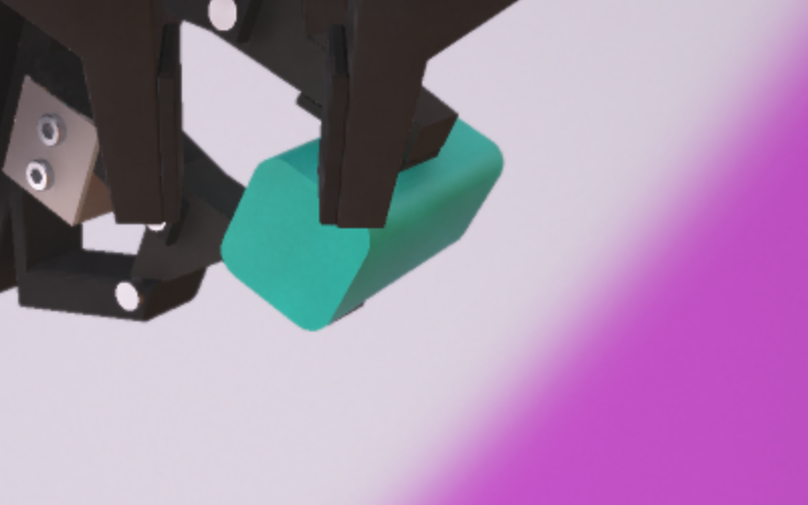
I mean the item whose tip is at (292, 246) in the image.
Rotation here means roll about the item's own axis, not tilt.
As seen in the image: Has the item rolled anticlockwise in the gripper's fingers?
no
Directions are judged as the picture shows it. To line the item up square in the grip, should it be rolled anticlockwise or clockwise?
anticlockwise
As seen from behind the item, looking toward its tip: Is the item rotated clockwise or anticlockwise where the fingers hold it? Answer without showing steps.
anticlockwise
